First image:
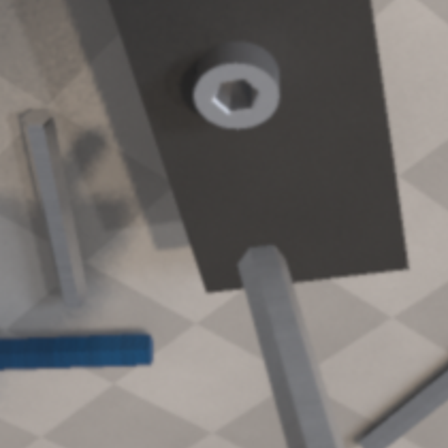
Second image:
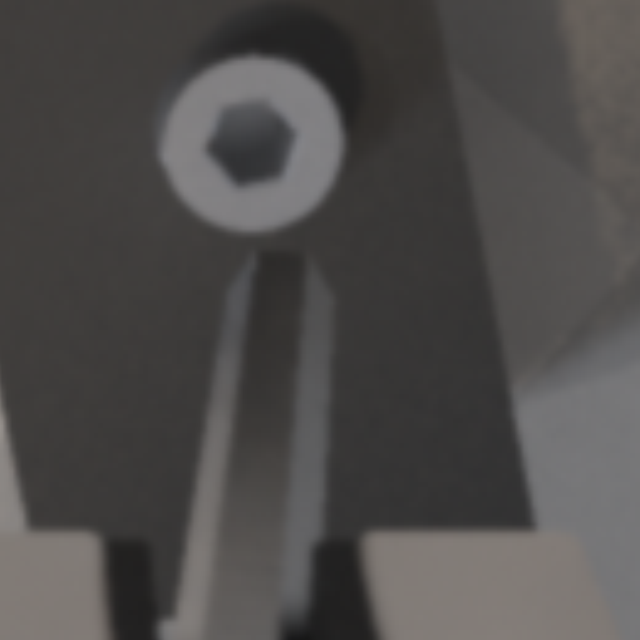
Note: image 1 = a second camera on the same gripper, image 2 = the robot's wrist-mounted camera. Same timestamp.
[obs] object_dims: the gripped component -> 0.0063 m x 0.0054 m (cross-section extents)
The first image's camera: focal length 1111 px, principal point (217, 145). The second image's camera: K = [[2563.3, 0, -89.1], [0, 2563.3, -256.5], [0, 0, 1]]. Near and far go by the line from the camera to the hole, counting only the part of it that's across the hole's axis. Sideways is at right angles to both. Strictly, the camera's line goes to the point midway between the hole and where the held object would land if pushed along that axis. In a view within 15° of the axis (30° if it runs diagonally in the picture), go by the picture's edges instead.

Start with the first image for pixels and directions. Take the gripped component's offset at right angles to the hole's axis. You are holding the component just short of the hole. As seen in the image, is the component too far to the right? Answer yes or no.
Yes

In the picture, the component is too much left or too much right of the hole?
Too much right

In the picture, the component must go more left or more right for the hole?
More left

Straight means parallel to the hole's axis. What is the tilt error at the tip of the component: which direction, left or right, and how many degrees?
Left, 12°

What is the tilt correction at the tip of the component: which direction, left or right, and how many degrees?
Right, 12°

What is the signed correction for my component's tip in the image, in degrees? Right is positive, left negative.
12°

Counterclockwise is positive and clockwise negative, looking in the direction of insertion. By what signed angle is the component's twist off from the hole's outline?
-12°

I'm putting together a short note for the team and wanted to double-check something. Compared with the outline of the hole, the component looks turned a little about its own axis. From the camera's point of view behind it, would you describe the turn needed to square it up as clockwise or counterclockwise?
Counterclockwise

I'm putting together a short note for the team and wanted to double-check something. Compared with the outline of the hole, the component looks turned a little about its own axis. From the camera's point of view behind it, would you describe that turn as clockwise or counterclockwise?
Clockwise

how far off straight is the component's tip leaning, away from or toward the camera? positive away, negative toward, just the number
+2°

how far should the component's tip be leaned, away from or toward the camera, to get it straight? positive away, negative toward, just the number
-2°

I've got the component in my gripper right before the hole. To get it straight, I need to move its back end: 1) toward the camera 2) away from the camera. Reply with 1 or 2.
2
